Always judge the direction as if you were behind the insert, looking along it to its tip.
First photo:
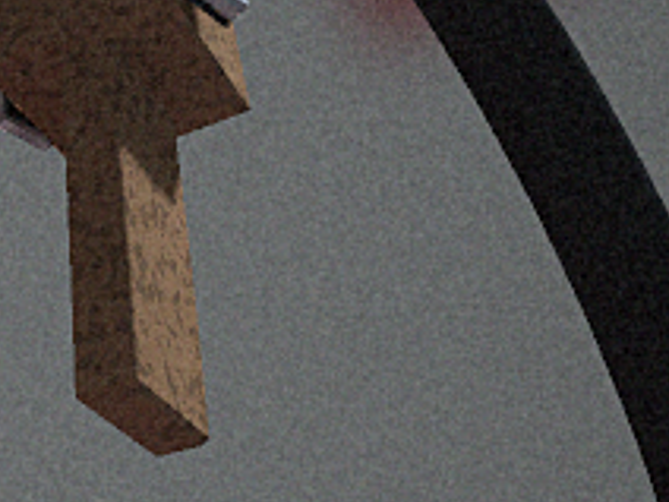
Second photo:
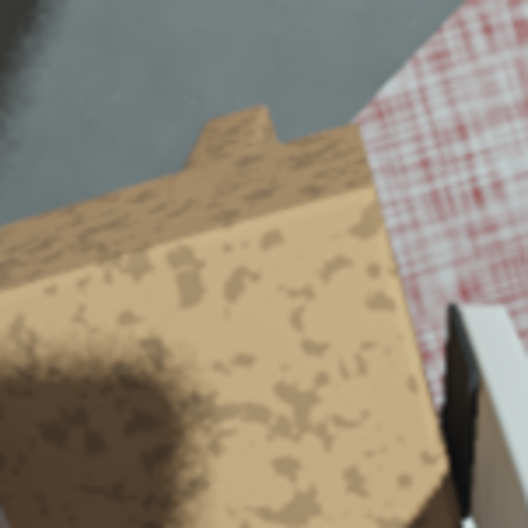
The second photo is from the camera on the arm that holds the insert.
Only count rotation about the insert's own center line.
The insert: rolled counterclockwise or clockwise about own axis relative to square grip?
counterclockwise
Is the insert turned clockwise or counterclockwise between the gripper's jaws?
counterclockwise
